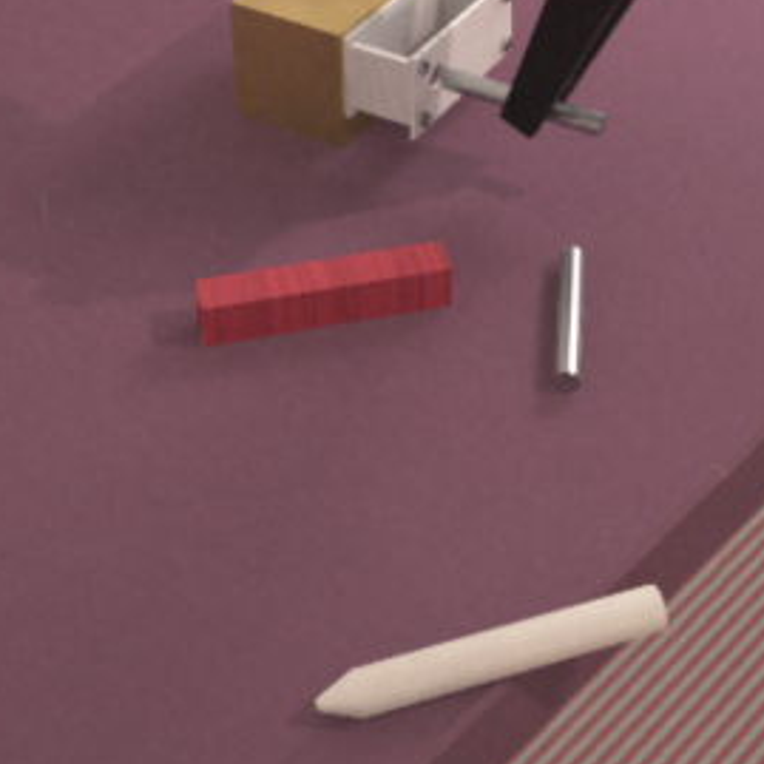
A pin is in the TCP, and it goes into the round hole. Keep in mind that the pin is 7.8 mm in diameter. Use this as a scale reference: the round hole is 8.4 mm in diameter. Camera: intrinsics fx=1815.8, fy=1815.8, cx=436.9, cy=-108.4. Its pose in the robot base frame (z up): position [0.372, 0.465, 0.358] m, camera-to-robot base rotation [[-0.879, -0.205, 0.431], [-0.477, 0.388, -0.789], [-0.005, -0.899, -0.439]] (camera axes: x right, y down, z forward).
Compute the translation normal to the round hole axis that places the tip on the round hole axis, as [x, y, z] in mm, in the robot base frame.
[0.0, 0.0, -0.2]

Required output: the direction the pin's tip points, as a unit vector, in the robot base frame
[1.00, -0.04, 0.00]

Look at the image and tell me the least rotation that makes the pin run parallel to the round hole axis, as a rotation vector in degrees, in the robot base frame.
[0, 0, 0]

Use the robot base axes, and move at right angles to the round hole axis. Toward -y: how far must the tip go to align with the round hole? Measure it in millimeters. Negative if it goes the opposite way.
0.0

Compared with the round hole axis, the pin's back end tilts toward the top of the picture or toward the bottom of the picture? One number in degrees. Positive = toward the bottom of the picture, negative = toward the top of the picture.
0

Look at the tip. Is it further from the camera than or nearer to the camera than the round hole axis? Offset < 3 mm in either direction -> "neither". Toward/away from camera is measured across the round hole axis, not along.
neither

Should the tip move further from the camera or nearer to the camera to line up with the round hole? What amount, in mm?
0.1 mm further
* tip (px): (440, 76)
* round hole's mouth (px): (437, 75)
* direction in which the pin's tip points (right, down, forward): [-0.86, -0.22, 0.46]
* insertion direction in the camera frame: [-0.86, -0.22, 0.46]
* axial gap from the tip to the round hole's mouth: 1.3 mm
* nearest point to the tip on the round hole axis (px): (440, 76)
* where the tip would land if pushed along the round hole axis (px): (437, 75)
